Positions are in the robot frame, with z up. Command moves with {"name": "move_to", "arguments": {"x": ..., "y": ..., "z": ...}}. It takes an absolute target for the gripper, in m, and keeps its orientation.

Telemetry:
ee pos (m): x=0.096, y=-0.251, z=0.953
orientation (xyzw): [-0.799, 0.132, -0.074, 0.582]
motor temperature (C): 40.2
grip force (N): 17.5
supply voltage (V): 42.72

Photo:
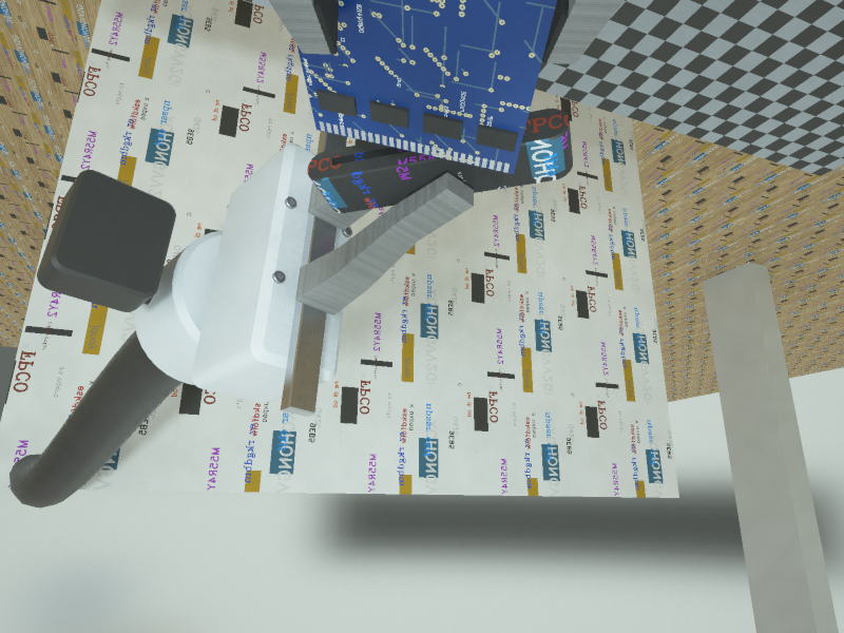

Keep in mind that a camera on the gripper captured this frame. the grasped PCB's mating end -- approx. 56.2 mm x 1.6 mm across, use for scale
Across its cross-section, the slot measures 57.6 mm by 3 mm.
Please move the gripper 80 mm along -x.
{"name": "move_to", "arguments": {"x": 0.016, "y": -0.251, "z": 0.953}}
